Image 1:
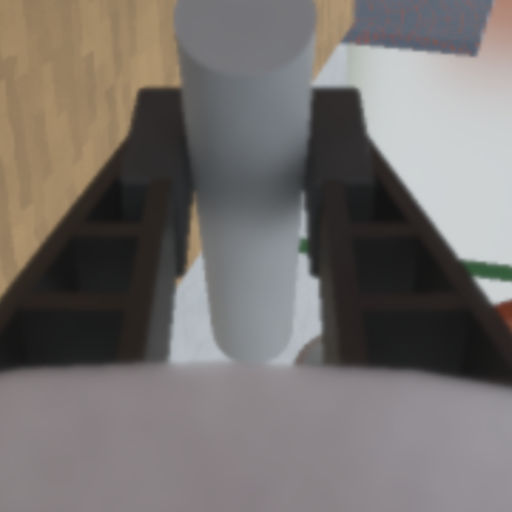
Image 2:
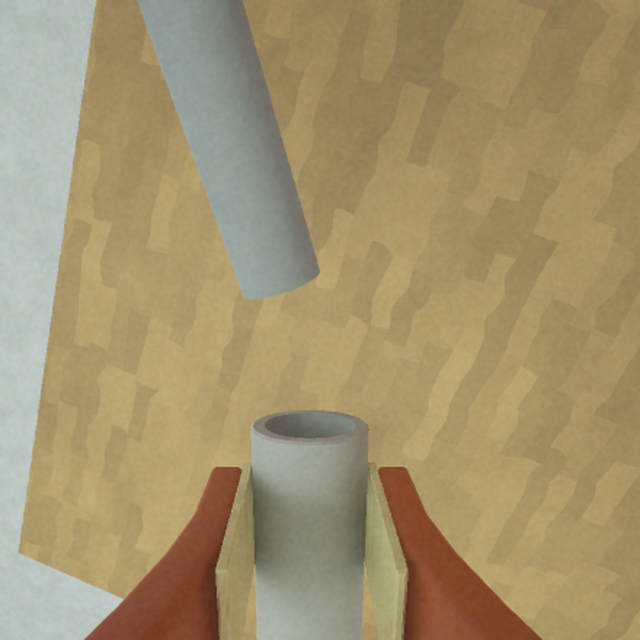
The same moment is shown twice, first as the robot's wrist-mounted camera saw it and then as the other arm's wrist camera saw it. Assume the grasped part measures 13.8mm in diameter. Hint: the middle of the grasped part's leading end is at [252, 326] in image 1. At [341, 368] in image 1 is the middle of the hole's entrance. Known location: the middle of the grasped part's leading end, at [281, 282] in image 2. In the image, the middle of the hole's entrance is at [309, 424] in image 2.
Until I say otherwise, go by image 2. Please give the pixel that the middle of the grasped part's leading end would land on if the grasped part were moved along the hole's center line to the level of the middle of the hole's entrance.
[282, 405]
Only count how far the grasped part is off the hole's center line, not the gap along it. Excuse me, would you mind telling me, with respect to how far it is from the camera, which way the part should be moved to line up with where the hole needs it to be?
Nearer the camera
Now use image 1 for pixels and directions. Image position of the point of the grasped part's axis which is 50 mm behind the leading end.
[249, 201]
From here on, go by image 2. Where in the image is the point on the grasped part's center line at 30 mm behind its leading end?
[217, 86]
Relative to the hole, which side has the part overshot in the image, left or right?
Left
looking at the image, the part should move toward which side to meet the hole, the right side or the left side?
the right side
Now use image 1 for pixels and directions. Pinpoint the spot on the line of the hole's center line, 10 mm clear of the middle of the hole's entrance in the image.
[334, 337]
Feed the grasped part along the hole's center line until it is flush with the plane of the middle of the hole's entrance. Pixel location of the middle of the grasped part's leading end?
[276, 394]
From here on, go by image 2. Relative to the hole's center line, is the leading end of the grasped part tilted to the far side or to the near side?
Far side
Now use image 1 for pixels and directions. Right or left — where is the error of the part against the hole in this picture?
Left
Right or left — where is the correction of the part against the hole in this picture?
Right
